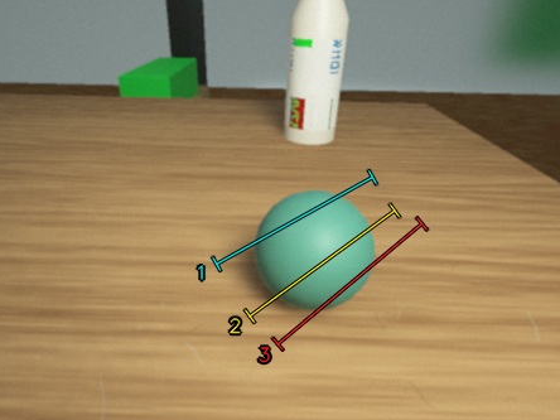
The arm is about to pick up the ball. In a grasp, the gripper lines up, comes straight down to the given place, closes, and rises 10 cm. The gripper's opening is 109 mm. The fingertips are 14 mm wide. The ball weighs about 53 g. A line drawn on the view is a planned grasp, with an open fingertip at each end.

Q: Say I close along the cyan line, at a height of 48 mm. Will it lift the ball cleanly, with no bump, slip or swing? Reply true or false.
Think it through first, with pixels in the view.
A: Open fingertips: [216, 264] and [372, 177]
Way in: clear.
The fingers overlap it by 7 mm from their tips.
They meet a corner or a slope.
That's too steep for friction to hold.
Answer: false
